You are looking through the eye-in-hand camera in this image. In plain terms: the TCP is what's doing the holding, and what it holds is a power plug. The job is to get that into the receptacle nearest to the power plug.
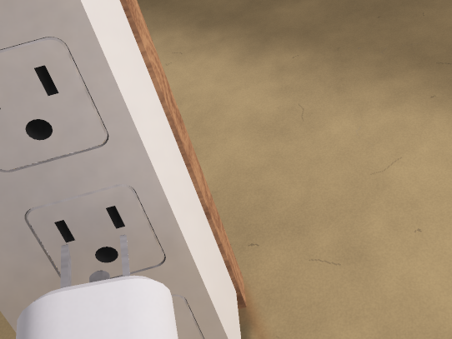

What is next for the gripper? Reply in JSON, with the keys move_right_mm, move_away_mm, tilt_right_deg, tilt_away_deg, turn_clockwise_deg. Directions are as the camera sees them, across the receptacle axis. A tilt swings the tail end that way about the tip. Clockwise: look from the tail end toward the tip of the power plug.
{"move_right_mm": -0.6, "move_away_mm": 0.8, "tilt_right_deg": -9, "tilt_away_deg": -6, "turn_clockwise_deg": -16}
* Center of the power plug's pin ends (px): (97, 260)
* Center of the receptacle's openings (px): (98, 238)
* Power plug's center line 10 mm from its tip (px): (99, 299)
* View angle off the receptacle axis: 46°
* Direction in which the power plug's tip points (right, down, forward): [-0.26, -0.57, 0.78]
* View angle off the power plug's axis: 55°
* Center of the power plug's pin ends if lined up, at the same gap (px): (94, 262)
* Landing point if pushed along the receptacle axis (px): (100, 236)
